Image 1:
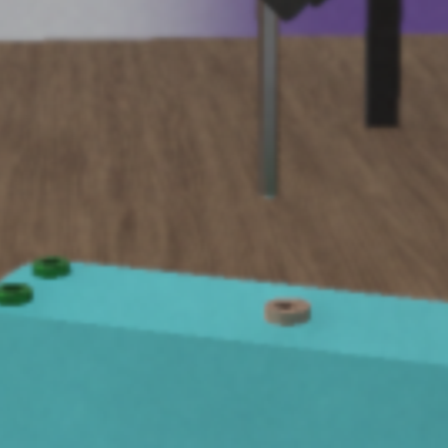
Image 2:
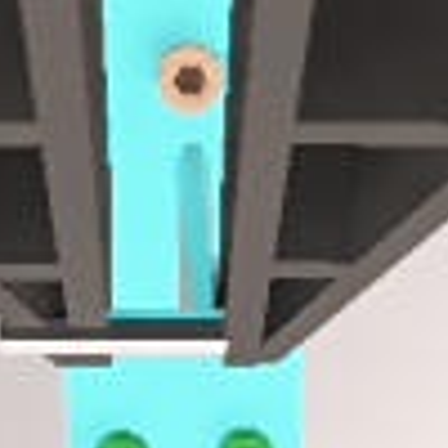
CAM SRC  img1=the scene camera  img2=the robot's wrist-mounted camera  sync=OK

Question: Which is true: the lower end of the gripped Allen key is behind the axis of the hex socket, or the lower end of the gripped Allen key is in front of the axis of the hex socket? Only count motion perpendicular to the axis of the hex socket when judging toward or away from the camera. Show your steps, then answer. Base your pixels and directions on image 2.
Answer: Image 2: tip at (192,157), hex socket at (190,80)
Image 1: tip at (268,194), hex socket at (287,305)
Let g be the gap along the axis, d the offset away from image 2's camera, and s the offset to the right in image 2
s ≈ 0.0 mm
In image 2 it looks 6.8 mm out along the axis: 0.26 g + 0.96 d = 6.8
In image 1 it looks 15.1 mm out along the axis: 0.94 g + 0.1 d - 0.32 s = 15.1
Solving: g = 15.8 mm, d = 2.8 mm
So: Behind

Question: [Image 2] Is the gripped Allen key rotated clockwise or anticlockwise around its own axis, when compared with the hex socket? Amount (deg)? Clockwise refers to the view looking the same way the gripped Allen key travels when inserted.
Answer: Unclear from this view: somewhere between 12° clockwise and 22° anticlockwise. I'd look again from closer, or from another side.

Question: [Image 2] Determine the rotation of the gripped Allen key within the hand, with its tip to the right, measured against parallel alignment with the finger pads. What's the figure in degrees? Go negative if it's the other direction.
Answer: 0

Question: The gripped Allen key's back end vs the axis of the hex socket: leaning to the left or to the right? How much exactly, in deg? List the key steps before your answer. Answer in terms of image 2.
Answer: Tip at (192,157)
30 mm back along its center line: (199,279)
If it were straight, that would be at (197,279)
The difference has a component of 2.6 px to the right
At about 13.59 px/mm, that's 2.6 / 13.59 = 0.2 mm
Its back end leans asin(0.2 / 30) = 0° that way
So: 0°
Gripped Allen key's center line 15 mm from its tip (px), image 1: (268,85)
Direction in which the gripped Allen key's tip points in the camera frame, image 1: [-0.02, 0.95, 0.32]
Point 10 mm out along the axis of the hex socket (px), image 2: (191,109)
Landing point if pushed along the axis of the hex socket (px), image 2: (190,107)
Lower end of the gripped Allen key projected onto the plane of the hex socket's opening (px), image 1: (269,303)
